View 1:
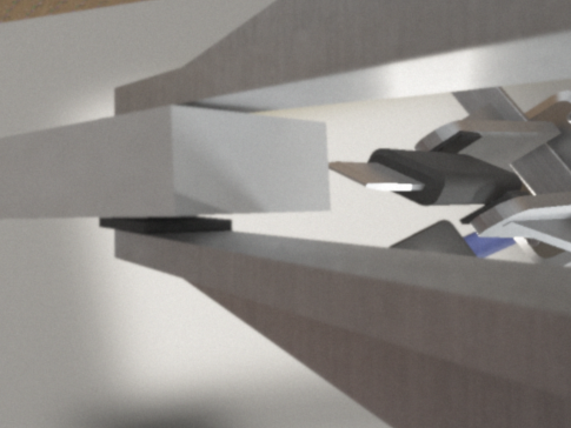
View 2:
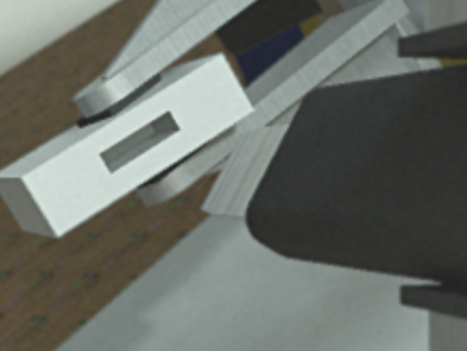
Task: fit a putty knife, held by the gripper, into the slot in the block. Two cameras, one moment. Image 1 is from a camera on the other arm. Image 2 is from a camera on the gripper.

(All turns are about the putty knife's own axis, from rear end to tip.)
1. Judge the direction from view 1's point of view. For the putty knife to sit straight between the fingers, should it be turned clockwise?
Yes
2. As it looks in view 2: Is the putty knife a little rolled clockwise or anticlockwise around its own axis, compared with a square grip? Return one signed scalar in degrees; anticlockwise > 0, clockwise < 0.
-30
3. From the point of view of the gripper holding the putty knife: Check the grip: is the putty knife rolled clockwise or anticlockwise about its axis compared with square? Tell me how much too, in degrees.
Clockwise, 30°
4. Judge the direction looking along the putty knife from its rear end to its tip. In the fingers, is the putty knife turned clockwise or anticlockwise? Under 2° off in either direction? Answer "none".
Clockwise
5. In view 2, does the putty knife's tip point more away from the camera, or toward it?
Away
